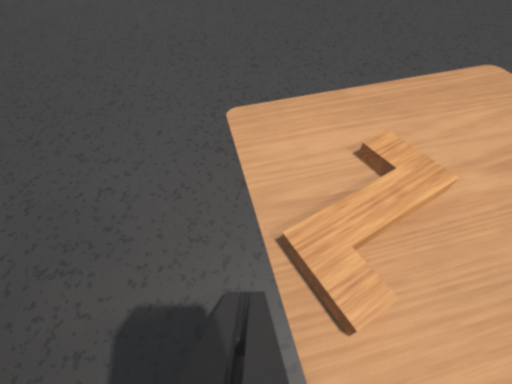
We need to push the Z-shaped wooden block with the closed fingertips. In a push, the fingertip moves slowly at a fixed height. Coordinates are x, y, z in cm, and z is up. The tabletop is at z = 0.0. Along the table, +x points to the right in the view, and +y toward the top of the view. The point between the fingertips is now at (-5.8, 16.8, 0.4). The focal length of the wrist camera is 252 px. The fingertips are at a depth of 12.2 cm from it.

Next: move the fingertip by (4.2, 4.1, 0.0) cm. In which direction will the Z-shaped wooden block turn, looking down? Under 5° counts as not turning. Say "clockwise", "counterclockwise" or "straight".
clockwise
